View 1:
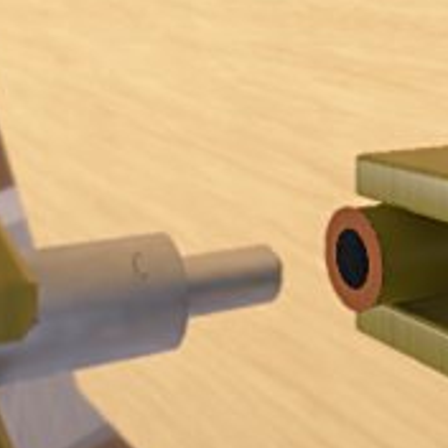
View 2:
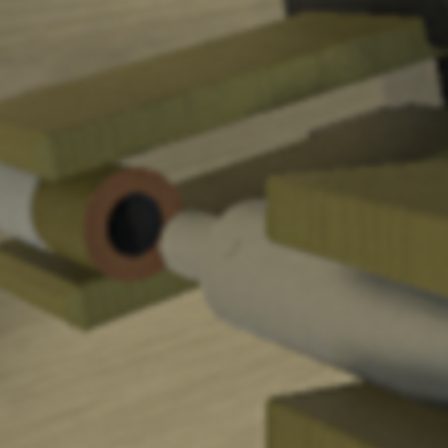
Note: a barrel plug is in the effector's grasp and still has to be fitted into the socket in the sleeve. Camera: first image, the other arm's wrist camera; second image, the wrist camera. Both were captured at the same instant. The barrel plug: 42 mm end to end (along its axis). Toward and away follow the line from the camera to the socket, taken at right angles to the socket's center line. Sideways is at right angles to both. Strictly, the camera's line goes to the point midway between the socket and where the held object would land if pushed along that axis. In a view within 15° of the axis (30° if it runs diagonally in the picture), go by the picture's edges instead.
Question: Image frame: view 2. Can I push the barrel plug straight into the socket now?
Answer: Yes. It's lined up and straight, so push it straight in.
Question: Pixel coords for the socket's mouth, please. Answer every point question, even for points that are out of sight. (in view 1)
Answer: x=352, y=258
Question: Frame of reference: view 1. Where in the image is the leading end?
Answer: x=274, y=271
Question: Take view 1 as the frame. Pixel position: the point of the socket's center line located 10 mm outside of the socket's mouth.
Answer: x=264, y=273
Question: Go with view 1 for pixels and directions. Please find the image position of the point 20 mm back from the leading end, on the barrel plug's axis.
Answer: x=64, y=307
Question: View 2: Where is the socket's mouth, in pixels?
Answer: x=134, y=224
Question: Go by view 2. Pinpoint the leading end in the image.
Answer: x=184, y=241
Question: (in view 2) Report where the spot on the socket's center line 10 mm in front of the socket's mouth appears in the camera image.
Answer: x=190, y=243
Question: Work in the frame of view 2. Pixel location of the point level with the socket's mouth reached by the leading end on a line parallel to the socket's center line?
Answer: x=134, y=224
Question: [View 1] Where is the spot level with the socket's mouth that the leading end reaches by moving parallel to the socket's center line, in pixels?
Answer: x=352, y=258
